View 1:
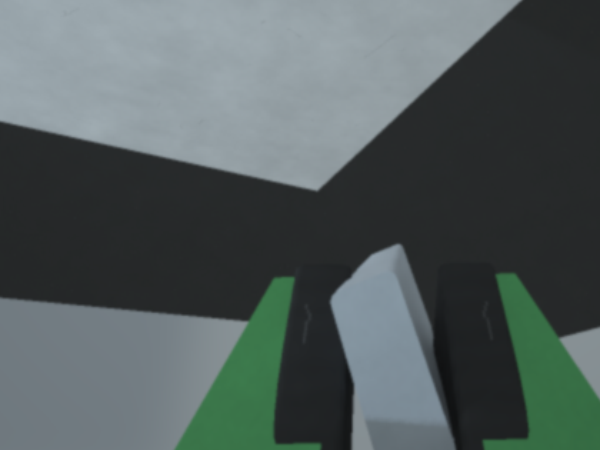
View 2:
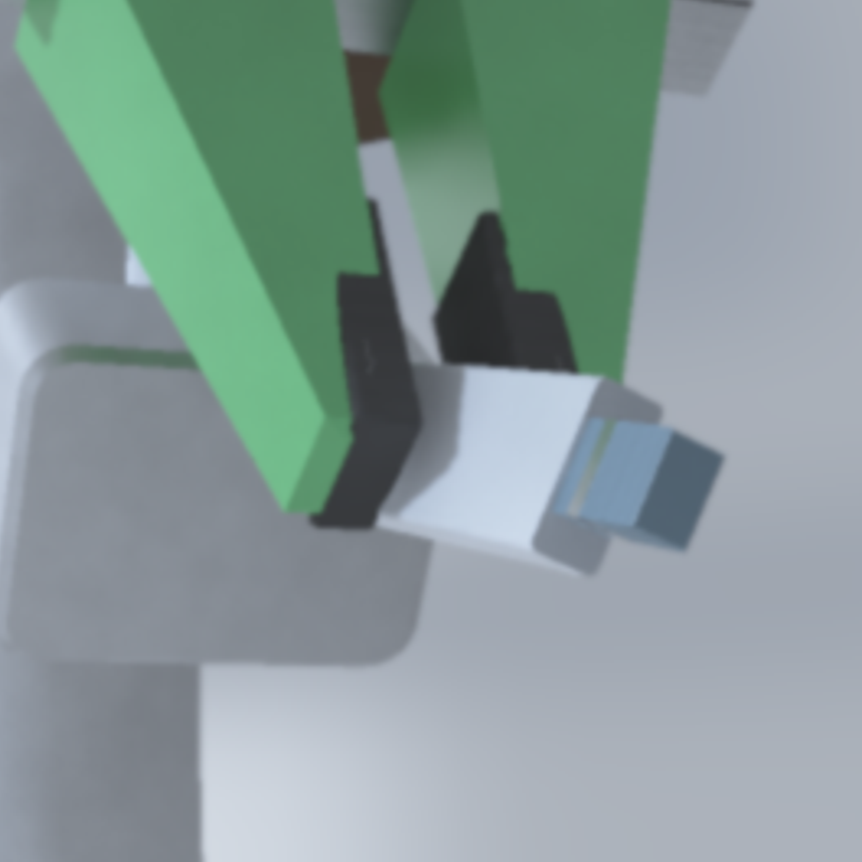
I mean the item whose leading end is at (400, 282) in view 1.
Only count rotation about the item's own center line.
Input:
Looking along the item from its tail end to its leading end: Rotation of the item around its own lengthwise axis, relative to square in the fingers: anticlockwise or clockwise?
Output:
Anticlockwise

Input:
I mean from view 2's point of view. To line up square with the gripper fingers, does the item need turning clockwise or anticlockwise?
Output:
Anticlockwise

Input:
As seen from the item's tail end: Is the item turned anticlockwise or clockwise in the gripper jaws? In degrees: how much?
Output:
Anticlockwise, 20°
